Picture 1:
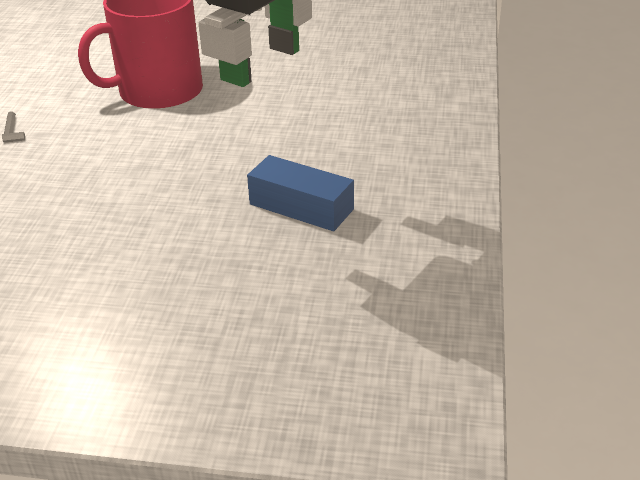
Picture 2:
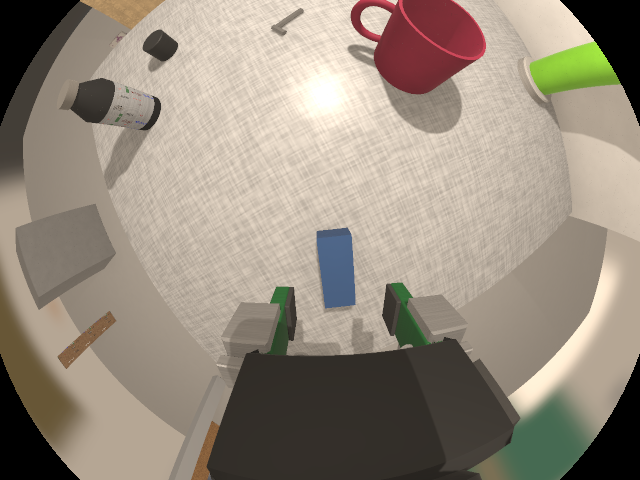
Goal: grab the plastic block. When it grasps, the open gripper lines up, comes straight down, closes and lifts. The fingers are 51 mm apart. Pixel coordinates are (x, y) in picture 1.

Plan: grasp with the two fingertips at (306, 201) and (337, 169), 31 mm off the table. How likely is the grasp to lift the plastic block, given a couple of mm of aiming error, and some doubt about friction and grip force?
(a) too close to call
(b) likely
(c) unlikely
a
